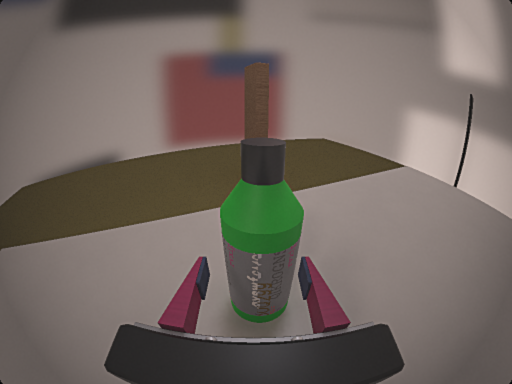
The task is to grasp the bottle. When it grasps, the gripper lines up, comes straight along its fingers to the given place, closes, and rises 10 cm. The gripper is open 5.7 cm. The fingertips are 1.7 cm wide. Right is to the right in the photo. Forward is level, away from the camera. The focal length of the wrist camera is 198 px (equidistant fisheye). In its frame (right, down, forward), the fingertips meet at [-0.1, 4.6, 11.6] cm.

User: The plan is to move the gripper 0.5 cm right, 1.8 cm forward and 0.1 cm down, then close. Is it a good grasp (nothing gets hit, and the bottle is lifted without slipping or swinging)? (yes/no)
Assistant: no

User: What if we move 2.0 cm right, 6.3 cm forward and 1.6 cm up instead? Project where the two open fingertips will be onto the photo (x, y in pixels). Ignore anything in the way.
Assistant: [244, 197] and [310, 197]

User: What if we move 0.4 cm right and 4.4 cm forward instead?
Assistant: [223, 226] and [294, 226]

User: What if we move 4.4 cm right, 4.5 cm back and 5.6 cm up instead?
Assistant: [309, 247] and [440, 231]

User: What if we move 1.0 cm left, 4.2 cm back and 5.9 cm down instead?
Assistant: [199, 356] and [279, 359]

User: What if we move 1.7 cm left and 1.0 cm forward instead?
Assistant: [187, 253] and [271, 255]

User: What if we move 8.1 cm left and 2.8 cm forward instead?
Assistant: [125, 231] and [185, 236]

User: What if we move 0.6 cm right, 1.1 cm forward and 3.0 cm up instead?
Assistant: [215, 216] and [311, 216]
